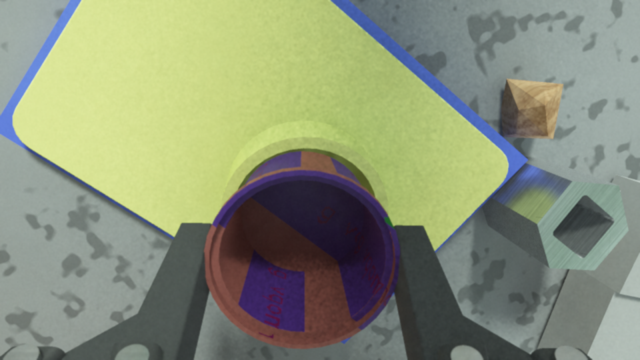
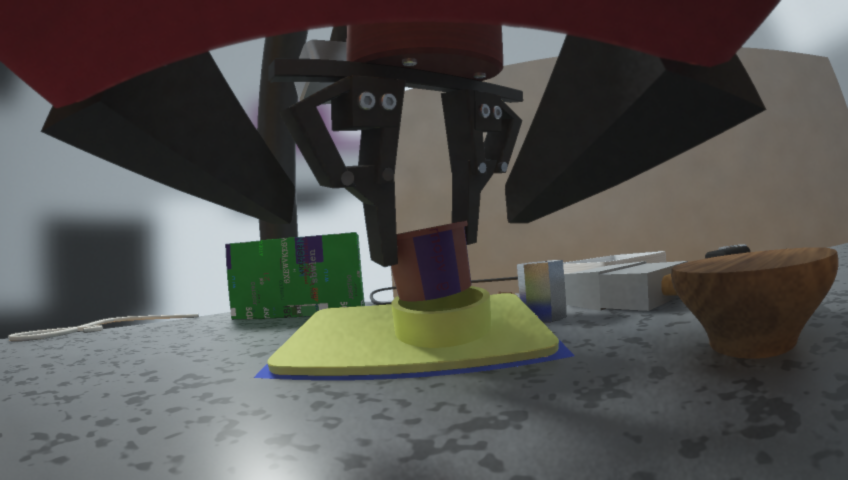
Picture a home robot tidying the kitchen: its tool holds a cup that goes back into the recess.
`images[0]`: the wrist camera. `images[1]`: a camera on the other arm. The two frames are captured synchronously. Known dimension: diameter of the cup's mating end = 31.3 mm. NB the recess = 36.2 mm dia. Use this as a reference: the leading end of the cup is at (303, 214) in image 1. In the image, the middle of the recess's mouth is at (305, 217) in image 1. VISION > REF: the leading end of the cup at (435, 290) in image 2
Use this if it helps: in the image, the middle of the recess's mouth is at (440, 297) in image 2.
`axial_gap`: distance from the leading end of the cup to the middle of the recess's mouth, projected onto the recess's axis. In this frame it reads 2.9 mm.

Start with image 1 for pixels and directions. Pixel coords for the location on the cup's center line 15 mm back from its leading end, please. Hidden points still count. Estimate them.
(302, 239)
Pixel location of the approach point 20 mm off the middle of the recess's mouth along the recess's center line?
(309, 260)
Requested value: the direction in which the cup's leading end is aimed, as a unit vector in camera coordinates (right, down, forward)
[-0.03, -0.29, 0.96]
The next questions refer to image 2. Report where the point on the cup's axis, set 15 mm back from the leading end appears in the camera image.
(428, 256)
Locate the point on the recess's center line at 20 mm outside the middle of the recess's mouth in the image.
(436, 251)
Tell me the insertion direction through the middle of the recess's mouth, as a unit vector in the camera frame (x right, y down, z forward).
[0.10, 0.99, 0.10]
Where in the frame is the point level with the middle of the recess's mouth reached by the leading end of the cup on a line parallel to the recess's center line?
(435, 297)
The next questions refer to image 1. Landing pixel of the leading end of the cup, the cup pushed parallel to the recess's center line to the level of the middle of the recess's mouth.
(302, 209)
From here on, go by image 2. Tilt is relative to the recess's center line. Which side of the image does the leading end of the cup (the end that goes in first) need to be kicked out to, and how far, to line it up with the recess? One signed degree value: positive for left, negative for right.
6°
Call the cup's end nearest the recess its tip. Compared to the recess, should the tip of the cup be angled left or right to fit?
Left.
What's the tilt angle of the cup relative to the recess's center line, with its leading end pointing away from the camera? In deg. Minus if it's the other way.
-3
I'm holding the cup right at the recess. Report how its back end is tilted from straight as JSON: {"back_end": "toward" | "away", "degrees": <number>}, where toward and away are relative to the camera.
{"back_end": "away", "degrees": 3}
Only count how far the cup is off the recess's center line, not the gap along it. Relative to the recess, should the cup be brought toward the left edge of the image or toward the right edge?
It should be brought toward the right edge.
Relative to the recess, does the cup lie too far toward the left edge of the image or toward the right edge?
It lies too far toward the left edge.
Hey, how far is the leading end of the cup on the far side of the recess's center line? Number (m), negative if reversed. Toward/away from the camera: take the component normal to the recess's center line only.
+0.0013
